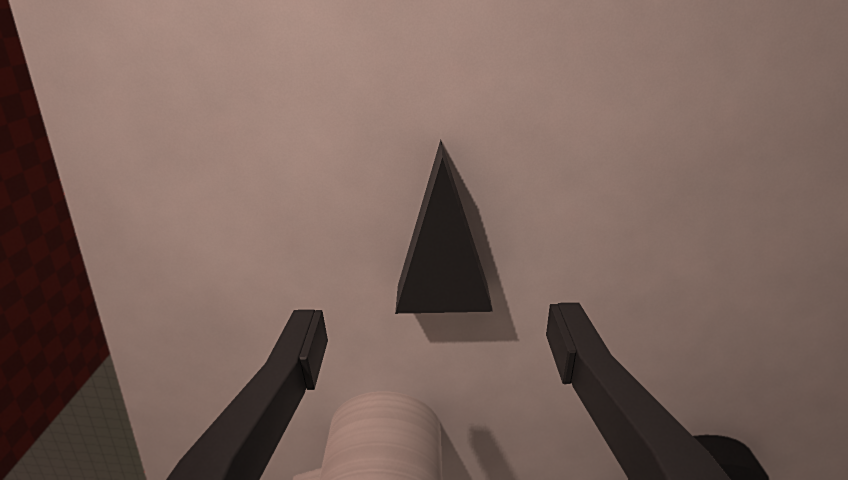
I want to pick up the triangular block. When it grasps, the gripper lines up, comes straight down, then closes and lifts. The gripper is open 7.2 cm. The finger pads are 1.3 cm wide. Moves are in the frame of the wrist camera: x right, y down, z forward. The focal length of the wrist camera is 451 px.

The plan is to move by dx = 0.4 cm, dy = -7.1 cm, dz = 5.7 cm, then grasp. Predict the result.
It's held firmly, and lifts cleanly.

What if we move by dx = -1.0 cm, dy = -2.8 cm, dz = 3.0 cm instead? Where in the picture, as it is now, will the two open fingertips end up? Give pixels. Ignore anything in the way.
[317, 238] and [502, 233]

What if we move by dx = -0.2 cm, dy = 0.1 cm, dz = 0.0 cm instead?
[320, 329] and [541, 323]
